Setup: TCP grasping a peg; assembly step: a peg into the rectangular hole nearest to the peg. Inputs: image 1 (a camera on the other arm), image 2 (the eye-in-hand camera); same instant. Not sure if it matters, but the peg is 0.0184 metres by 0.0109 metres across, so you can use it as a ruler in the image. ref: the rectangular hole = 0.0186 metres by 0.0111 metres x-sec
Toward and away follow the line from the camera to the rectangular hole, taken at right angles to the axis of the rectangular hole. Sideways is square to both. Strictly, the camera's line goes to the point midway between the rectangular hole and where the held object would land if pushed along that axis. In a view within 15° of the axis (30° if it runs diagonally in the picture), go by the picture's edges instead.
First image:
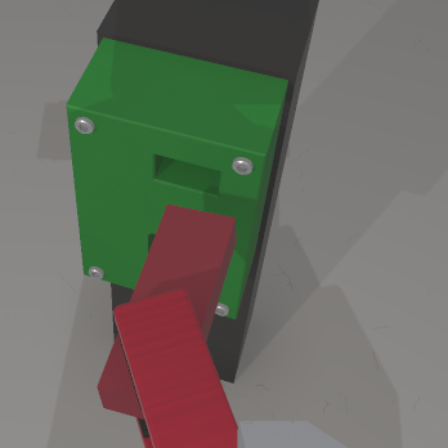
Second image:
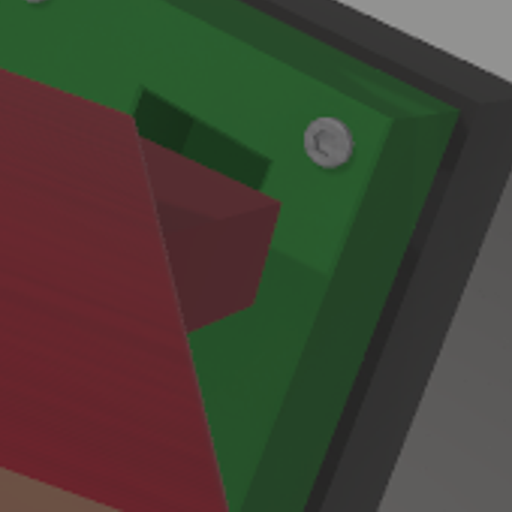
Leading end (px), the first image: (201, 223)
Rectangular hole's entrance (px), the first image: (186, 176)
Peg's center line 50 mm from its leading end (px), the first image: (141, 399)
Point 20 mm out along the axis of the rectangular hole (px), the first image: (164, 233)
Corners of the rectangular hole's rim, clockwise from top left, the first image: (154, 155), (220, 172), (217, 196), (154, 180)
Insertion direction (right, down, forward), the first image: [0.31, -0.70, 0.64]
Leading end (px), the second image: (191, 215)
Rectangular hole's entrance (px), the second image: (185, 167)
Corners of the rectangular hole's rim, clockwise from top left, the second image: (141, 89), (268, 163), (233, 251), (109, 171)
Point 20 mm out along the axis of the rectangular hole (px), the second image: (102, 181)
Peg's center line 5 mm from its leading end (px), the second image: (170, 221)
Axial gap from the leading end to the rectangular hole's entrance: 14 mm
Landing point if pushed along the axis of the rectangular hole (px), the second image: (244, 202)
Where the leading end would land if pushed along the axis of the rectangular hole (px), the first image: (215, 183)
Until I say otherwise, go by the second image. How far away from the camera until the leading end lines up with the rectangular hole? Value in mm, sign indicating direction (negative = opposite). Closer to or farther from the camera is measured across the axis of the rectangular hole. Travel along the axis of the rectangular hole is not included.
7
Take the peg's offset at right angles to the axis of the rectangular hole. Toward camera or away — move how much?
7 mm away from the camera.
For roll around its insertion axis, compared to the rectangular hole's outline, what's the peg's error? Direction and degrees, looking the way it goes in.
Counterclockwise 6°
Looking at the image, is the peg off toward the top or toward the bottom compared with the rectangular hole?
It's off toward the bottom of the image.
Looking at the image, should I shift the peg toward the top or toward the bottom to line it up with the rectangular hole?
Shift it toward the top of the image.
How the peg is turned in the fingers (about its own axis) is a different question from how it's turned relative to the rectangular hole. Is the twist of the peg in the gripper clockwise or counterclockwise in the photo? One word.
counterclockwise
